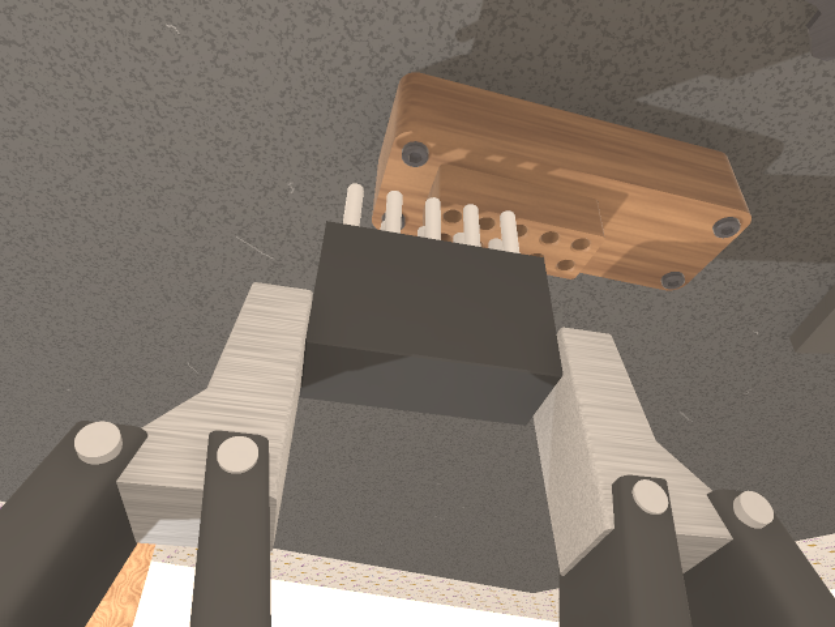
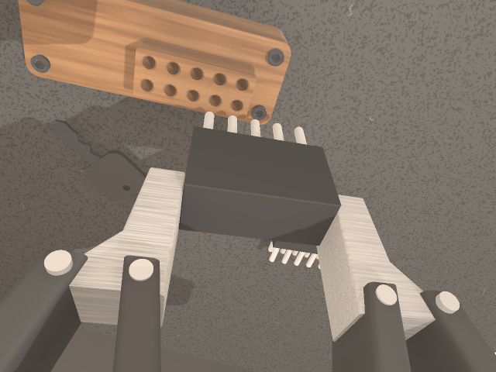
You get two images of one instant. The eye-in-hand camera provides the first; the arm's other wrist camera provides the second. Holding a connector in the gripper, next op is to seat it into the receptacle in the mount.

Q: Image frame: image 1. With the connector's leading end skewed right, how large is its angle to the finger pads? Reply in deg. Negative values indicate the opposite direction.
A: 0
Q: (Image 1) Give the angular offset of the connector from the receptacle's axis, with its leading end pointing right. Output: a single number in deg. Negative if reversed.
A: -1
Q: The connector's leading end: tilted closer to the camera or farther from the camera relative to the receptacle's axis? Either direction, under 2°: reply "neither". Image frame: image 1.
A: Farther
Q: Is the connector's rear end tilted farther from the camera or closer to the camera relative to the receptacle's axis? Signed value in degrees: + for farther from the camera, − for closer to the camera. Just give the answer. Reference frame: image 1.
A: -4
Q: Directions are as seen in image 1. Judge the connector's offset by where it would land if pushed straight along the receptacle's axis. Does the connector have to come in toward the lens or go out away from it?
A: out
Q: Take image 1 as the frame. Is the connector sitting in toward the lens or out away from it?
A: in
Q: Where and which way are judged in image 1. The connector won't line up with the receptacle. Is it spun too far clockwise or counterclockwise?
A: It's spun 3° too far counterclockwise.
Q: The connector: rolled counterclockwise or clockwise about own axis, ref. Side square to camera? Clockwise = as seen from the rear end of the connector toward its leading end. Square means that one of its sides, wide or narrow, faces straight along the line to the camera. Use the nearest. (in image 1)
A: Clockwise
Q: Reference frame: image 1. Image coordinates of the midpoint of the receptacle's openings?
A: (511, 243)
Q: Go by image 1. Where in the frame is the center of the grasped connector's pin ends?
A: (428, 217)
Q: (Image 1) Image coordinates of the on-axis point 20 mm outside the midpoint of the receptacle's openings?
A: (516, 311)
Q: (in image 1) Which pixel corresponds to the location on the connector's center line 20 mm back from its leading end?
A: (427, 288)
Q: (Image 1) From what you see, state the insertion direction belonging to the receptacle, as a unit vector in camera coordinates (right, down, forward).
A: [0.04, -0.82, 0.57]
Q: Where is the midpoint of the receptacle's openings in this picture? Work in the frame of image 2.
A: (194, 85)
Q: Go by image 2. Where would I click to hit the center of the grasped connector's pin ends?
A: (252, 132)
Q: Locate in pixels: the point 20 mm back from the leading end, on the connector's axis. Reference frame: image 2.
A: (254, 167)
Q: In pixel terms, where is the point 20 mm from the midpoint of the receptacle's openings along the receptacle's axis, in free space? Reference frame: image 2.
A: (189, 110)
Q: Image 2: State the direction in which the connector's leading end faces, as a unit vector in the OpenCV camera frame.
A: [-0.03, -0.66, 0.75]
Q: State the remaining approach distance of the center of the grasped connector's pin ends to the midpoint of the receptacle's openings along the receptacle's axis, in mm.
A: 7 mm
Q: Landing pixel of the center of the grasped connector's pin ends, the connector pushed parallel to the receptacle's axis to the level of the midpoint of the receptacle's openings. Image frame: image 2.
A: (251, 123)
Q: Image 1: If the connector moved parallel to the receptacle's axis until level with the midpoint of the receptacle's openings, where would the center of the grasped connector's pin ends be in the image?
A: (429, 194)
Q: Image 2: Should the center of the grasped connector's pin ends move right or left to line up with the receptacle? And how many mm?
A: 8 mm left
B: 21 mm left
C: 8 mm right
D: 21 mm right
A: B
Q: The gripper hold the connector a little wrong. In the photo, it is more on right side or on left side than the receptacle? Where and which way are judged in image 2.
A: Right side
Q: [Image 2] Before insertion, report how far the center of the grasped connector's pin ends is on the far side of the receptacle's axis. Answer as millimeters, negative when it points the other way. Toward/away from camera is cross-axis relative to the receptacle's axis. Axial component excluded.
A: 14
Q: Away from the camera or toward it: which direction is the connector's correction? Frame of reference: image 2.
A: Toward the camera.
